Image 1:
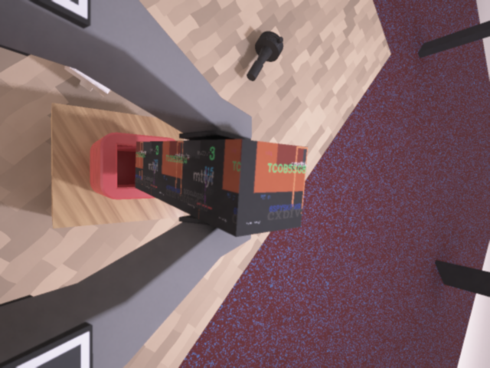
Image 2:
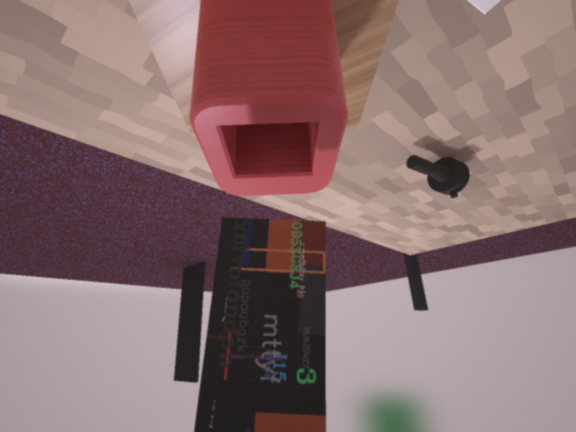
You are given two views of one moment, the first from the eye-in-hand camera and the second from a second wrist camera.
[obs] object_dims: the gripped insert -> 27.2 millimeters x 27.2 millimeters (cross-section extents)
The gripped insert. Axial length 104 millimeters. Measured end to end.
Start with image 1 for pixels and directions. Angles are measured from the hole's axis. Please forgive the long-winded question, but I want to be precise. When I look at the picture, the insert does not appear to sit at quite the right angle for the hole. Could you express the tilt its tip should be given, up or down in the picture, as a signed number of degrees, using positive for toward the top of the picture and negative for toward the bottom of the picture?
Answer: -5.1°
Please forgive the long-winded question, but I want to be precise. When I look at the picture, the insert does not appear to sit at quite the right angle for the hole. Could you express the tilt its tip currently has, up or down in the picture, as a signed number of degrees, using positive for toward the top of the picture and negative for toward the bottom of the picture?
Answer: +5.1°
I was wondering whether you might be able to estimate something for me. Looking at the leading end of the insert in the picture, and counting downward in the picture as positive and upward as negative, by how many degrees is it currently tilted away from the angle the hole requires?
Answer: -5.1°
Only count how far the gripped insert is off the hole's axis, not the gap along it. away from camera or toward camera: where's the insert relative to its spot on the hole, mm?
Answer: away from camera, 4.2 mm
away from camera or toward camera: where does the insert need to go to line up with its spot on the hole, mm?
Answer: toward camera, 4.2 mm
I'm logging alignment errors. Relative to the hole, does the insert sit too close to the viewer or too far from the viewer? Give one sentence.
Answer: It sits too far from the viewer.
